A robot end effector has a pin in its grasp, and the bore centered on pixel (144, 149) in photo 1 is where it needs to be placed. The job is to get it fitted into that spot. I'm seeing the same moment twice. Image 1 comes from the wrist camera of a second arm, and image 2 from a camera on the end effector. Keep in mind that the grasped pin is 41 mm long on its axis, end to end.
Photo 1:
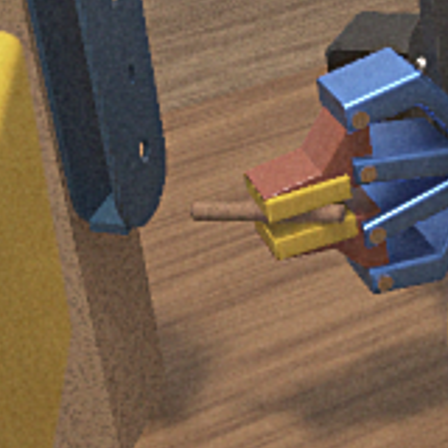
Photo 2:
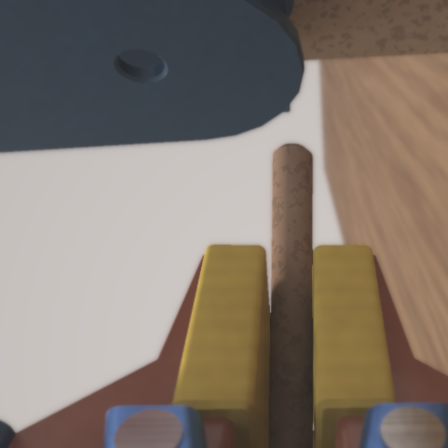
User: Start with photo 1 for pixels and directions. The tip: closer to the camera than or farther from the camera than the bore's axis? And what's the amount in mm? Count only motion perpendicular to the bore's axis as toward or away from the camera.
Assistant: Farther, 8.4 mm
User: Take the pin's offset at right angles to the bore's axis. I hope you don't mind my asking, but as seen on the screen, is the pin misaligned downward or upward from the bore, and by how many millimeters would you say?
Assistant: Downward, 14.7 mm
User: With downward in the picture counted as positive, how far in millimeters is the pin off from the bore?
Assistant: +14.7 mm
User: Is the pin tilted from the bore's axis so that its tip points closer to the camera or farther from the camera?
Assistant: Farther
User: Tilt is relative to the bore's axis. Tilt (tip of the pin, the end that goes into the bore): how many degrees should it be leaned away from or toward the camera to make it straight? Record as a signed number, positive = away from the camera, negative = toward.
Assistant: -3°
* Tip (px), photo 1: (193, 211)
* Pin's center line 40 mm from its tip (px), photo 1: (338, 213)
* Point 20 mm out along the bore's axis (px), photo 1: (217, 156)
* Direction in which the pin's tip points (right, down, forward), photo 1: [-0.95, -0.03, 0.30]
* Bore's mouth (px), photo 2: (141, 66)
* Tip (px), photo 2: (292, 150)
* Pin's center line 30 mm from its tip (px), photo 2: (291, 404)
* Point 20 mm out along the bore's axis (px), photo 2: (149, 228)
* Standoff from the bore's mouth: 11.2 mm
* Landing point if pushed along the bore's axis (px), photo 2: (285, 63)
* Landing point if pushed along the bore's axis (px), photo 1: (153, 207)
